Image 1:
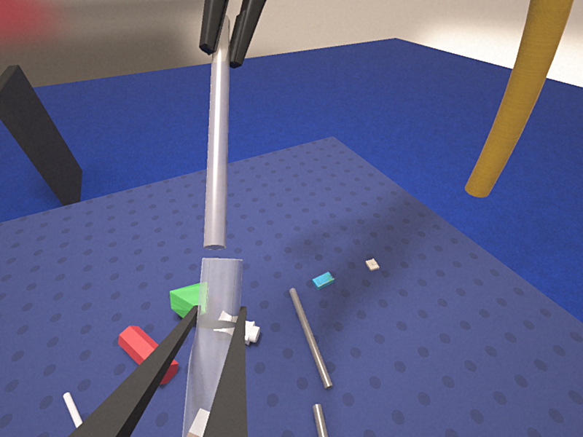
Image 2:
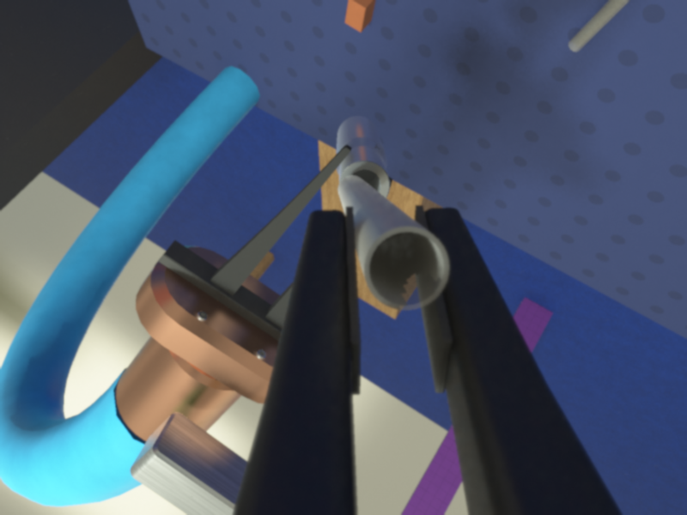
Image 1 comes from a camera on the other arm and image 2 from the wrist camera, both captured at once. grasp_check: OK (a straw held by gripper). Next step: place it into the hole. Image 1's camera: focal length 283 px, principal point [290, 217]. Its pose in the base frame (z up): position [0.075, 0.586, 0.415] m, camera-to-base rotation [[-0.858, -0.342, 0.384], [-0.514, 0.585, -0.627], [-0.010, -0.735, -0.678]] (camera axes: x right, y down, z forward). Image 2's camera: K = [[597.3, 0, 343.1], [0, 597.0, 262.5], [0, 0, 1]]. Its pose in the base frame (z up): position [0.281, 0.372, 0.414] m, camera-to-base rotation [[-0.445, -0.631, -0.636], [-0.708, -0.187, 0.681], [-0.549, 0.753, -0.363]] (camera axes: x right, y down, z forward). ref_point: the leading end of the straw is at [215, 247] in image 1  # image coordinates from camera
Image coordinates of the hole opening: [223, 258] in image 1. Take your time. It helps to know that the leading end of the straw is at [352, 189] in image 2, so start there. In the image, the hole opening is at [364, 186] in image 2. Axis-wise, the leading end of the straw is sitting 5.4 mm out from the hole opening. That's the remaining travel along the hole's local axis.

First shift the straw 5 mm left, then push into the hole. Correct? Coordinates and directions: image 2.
Not yet. That move goes the wrong way. Tilt the straw's tail end 10° down in the image, pivoting on its tip. Move the straw 5 mm right. Then push it straight in.
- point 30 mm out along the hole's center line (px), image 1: [227, 200]
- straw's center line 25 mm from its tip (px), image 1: [216, 199]
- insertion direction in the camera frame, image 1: [-0.03, 0.98, -0.18]
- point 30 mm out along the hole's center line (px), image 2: [367, 206]
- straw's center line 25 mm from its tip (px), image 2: [355, 194]
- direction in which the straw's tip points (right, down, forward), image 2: [-0.03, -0.19, 0.98]
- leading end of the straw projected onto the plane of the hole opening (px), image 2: [352, 186]
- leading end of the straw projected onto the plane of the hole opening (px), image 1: [214, 258]

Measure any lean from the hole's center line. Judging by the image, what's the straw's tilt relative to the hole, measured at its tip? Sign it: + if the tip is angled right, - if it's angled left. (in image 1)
3°
